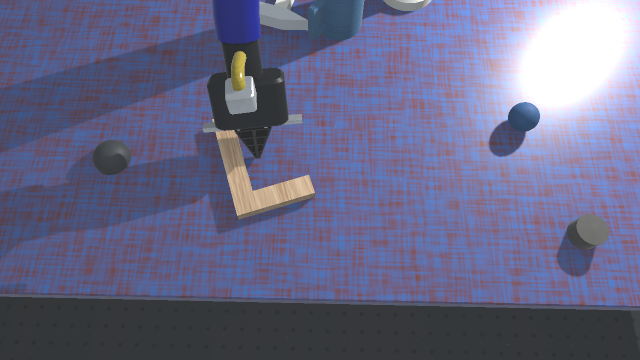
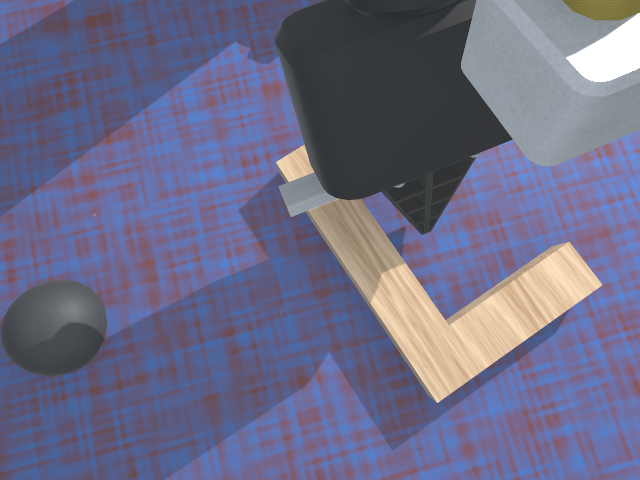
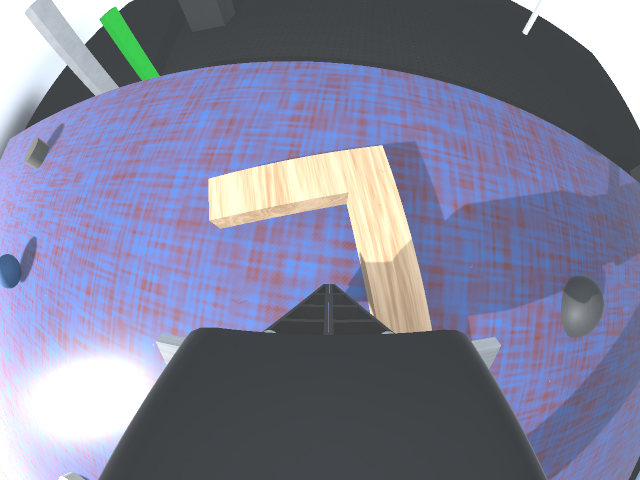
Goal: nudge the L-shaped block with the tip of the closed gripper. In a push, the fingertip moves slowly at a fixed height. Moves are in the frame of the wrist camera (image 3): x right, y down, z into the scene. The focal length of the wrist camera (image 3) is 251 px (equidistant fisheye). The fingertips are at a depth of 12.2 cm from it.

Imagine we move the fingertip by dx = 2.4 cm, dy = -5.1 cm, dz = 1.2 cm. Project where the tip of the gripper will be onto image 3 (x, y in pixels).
(372, 198)

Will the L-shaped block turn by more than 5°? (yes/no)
no

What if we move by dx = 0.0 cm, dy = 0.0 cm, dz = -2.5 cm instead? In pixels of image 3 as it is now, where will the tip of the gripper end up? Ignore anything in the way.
(332, 311)

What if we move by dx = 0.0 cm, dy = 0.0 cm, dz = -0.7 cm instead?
(329, 300)
